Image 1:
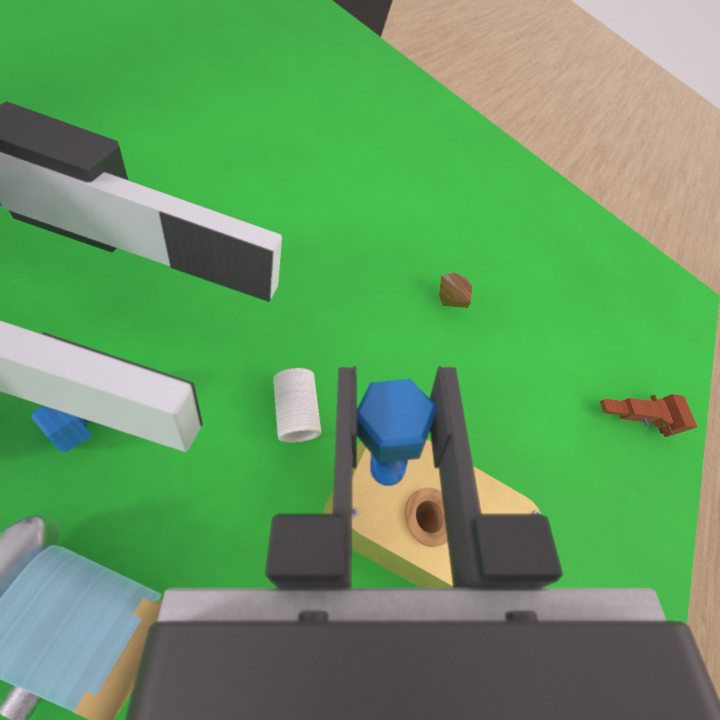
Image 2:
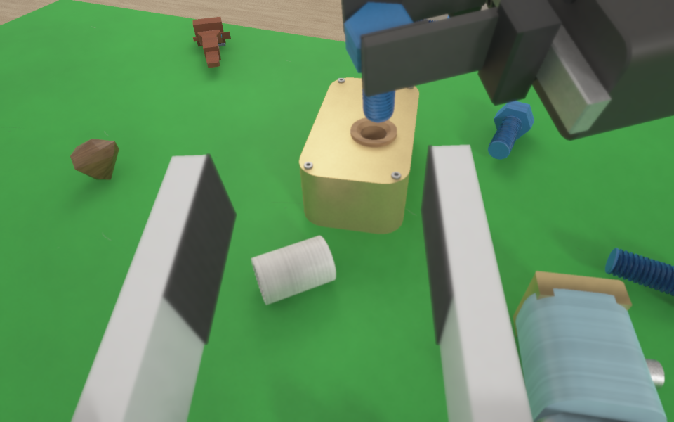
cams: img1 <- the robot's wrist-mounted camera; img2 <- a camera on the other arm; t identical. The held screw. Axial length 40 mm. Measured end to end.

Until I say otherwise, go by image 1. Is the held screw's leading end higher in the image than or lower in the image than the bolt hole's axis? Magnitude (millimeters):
Higher, 21 mm

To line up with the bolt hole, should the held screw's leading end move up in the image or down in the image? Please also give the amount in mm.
Down, 21 mm

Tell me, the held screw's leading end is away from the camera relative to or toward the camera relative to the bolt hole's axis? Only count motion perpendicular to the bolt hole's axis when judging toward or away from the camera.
Toward

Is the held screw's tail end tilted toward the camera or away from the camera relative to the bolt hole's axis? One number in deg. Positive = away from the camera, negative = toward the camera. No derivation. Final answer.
-14

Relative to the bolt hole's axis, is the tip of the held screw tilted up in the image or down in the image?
Down

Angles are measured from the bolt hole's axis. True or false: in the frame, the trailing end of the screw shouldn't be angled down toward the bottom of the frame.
False
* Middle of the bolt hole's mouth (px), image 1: [432, 516]
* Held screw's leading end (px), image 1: [387, 469]
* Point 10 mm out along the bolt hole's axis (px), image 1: [444, 512]
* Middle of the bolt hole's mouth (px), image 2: [373, 129]
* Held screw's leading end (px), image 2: [378, 110]
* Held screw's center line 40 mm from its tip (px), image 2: [380, 24]
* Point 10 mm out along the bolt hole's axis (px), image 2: [374, 111]
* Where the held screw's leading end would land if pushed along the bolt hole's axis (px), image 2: [374, 173]
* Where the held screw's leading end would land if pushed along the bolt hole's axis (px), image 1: [358, 487]

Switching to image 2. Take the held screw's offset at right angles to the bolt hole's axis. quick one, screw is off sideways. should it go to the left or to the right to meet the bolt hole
to the left

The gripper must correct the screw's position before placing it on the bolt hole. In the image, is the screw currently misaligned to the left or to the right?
To the right
